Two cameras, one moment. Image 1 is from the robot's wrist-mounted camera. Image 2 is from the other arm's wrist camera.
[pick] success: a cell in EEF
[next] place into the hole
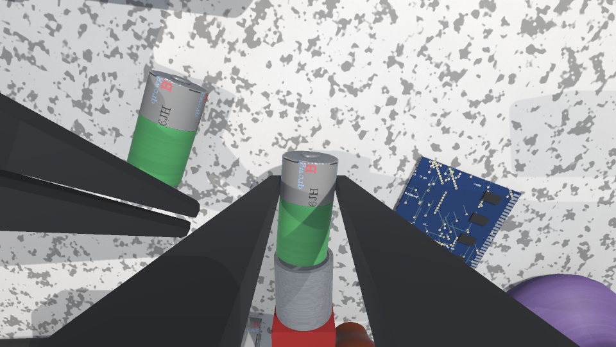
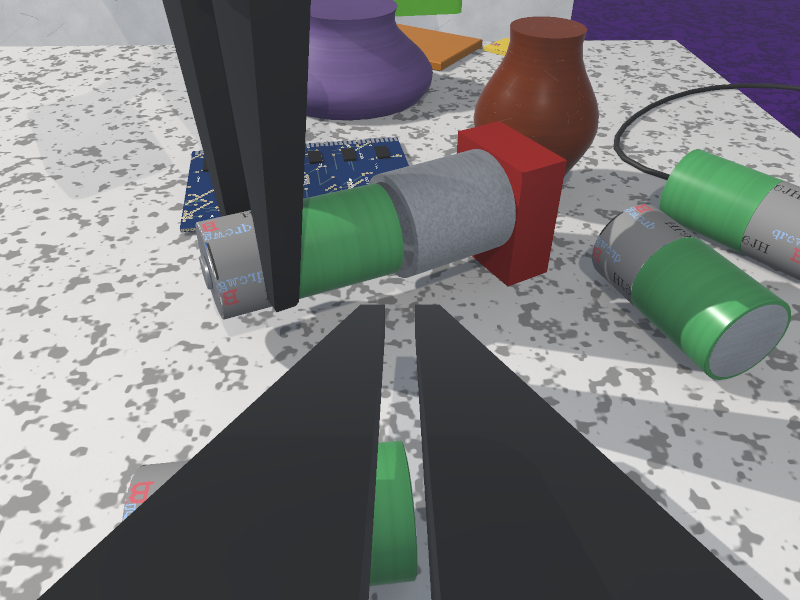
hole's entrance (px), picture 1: (303, 254)
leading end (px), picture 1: (301, 251)
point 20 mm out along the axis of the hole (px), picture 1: (303, 219)
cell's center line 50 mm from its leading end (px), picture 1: (310, 156)
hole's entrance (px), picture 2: (390, 227)
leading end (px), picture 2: (385, 228)
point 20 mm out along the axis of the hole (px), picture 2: (327, 246)
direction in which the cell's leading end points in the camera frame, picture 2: [0.91, -0.26, 0.33]
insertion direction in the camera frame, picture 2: [0.86, -0.31, 0.40]
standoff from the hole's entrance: 2.4 mm
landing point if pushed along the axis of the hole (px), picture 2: (392, 226)
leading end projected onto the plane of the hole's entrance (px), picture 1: (301, 256)
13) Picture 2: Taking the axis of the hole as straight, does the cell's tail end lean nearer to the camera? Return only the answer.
no
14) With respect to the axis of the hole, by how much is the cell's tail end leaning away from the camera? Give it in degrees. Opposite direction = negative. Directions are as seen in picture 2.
5
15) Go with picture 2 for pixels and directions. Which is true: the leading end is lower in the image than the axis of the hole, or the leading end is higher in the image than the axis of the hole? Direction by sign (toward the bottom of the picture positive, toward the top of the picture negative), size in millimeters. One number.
-0.1
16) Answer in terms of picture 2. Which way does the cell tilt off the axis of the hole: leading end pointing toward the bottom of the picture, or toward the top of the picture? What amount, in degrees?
down, 3°
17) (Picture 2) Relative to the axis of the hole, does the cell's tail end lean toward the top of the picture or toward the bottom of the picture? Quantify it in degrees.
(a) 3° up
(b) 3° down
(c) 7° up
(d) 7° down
a
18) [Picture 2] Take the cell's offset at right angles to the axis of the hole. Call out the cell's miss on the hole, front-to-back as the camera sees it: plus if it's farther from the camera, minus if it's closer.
-1.5 mm
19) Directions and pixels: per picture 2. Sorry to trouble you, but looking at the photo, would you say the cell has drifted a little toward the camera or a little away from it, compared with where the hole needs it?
toward
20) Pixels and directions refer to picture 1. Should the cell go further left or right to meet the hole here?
right
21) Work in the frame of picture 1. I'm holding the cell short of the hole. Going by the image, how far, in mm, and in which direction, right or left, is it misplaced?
1.2 mm, left
